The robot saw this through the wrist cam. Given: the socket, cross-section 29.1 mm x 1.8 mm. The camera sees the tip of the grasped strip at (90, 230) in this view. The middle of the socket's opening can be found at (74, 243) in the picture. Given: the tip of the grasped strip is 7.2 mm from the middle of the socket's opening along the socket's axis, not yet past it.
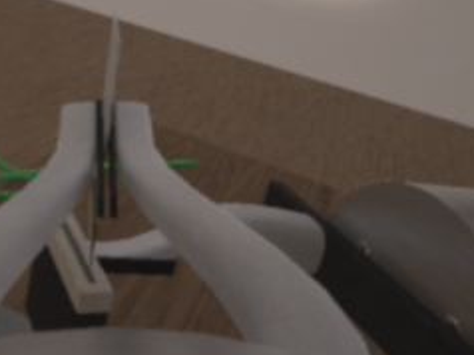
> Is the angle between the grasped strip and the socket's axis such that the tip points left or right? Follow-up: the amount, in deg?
right, 2°

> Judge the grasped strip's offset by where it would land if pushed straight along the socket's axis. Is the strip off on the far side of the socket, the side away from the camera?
No

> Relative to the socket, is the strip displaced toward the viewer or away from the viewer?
Toward the viewer

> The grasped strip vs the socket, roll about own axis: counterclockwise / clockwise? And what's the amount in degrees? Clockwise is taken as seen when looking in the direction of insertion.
clockwise, 18°

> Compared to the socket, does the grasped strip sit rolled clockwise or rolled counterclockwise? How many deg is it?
clockwise, 18°

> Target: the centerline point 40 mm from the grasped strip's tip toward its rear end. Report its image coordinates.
(112, 59)

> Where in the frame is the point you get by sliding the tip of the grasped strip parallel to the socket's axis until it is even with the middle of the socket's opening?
(85, 258)

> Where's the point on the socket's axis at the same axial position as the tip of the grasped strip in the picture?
(79, 215)
